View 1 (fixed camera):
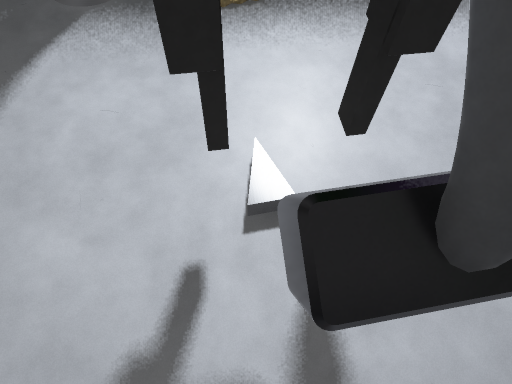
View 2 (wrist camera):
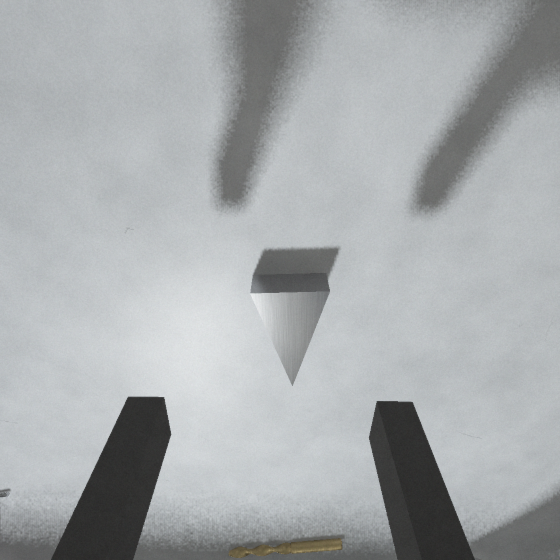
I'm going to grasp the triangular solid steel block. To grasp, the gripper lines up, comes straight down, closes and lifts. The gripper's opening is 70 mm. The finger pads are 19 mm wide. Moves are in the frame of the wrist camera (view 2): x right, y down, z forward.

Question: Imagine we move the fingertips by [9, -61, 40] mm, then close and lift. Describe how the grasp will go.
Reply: The fingers miss it, and close on air.

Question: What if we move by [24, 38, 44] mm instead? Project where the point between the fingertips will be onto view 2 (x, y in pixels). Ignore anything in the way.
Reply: [325, 462]

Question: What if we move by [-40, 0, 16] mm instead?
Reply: [168, 399]

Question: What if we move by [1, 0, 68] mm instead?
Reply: [276, 368]
